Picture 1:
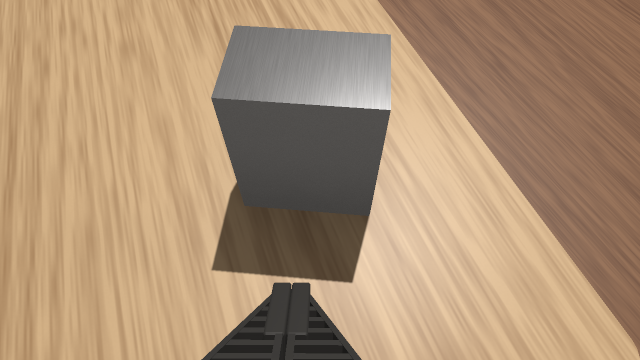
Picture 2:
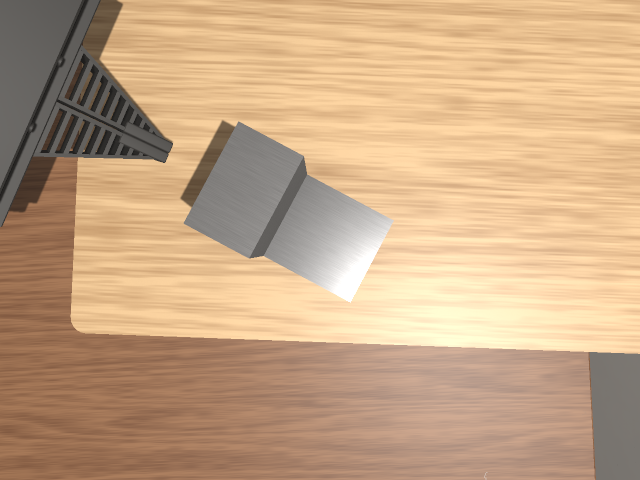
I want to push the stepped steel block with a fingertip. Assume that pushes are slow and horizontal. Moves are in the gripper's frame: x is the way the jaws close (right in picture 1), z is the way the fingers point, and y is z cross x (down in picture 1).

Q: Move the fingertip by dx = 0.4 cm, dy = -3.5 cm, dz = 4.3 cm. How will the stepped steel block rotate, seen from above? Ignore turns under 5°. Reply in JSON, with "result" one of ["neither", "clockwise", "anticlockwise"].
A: {"result": "neither"}
